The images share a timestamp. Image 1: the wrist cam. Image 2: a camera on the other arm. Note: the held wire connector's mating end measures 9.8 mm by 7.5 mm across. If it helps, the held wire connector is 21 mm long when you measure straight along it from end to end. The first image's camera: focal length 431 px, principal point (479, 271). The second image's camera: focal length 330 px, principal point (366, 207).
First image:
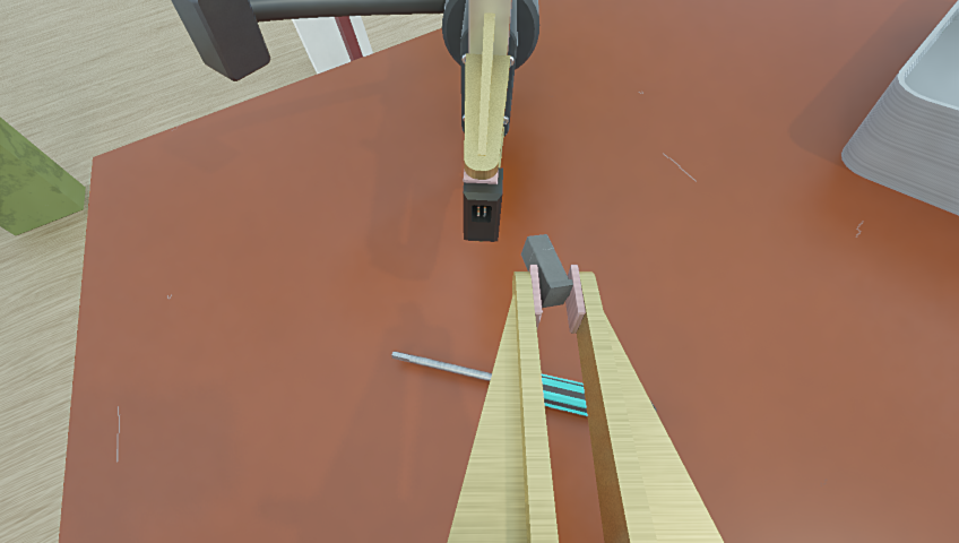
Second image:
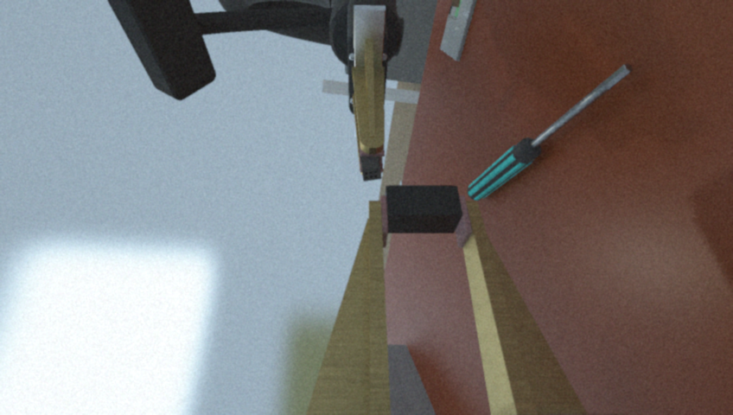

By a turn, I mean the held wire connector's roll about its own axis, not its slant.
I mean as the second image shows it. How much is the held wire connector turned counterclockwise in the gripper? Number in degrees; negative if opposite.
8.2
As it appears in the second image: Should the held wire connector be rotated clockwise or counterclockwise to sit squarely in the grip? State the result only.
Clockwise
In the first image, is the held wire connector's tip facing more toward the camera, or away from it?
Away
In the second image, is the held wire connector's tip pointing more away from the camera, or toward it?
Toward
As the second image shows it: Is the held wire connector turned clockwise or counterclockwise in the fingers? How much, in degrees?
Counterclockwise, 8.2°
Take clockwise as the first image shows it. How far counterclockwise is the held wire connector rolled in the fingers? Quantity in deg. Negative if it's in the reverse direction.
-8.2
